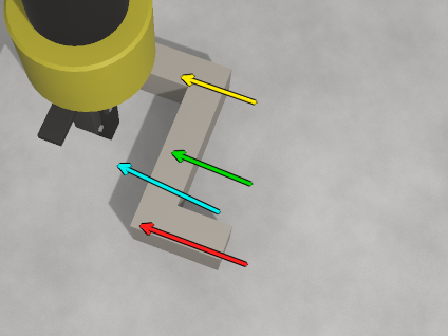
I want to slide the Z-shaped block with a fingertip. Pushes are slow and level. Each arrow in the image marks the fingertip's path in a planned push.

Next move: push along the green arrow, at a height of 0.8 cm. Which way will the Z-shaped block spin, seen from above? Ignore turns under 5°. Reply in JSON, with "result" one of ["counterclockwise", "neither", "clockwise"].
{"result": "neither"}
